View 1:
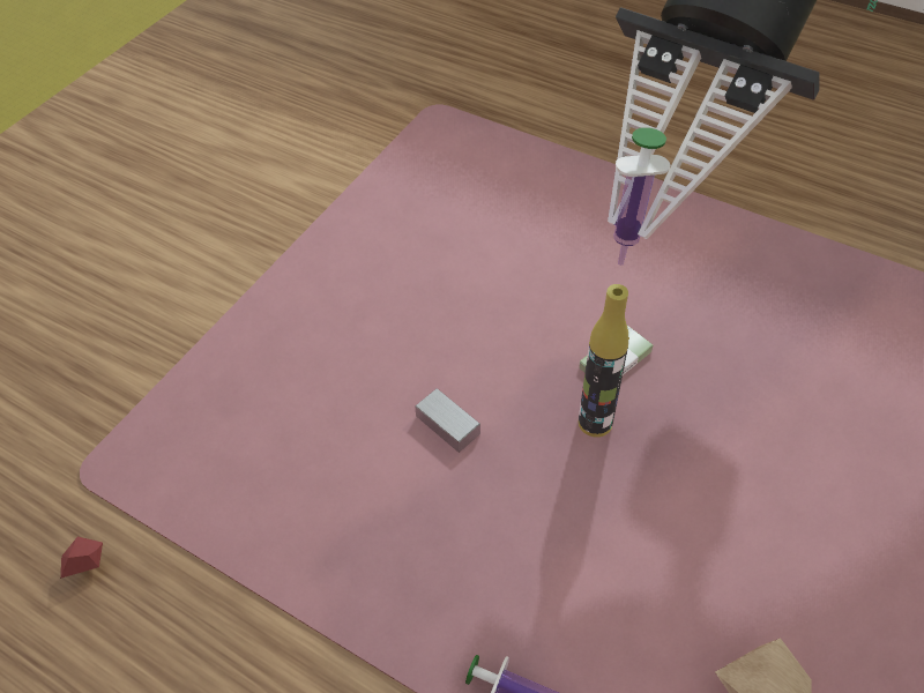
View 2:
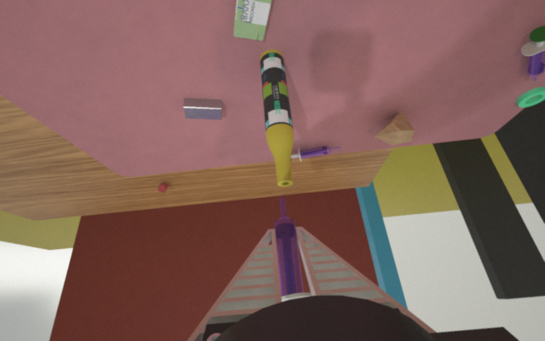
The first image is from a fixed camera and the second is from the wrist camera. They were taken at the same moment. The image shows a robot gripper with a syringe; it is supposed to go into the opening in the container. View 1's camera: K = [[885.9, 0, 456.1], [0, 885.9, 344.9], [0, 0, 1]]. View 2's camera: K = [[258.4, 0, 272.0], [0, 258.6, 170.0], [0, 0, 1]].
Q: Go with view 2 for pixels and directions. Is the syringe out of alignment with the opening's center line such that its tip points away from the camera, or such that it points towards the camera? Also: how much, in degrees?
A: Away, 8°
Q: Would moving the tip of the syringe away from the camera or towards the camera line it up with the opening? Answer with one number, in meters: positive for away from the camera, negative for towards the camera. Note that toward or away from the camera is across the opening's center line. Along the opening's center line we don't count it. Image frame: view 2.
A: 0.0071
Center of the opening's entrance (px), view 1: [617, 292]
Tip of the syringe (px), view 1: [620, 263]
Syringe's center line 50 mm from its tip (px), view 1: [638, 184]
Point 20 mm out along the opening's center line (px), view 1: [622, 266]
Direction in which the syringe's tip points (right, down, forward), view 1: [-0.04, 0.70, 0.72]
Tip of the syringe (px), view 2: [281, 198]
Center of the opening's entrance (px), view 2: [285, 183]
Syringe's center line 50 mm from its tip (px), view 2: [290, 276]
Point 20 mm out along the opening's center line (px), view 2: [288, 210]
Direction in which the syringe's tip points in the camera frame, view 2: [-0.07, -0.83, 0.56]
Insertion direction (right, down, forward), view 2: [-0.08, -0.89, 0.44]
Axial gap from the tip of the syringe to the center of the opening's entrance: 0.0137 m
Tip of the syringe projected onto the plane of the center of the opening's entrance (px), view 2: [280, 180]
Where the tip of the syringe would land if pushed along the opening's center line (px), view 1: [617, 281]
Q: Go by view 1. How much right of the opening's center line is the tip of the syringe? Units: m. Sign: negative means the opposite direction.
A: -0.0010
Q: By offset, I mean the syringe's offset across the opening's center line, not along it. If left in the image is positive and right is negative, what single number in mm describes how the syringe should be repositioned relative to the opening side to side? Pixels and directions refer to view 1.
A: -1.0 mm
